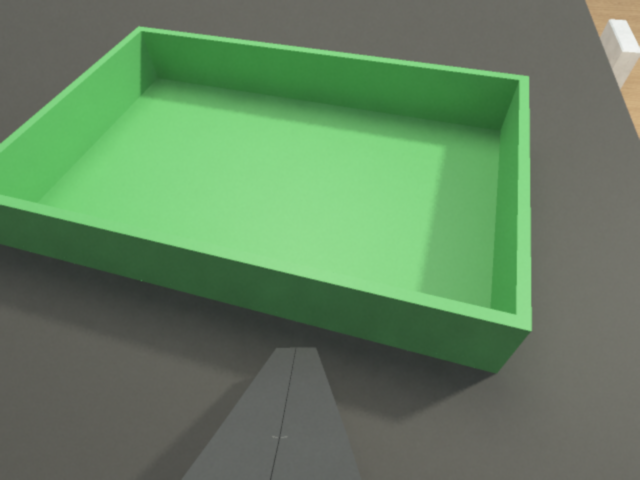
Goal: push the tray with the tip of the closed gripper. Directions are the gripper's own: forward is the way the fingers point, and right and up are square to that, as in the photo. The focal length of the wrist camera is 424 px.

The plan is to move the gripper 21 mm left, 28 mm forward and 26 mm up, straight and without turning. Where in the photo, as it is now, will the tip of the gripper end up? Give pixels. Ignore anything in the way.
(243, 261)

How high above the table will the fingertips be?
10 mm

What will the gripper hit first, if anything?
The tray
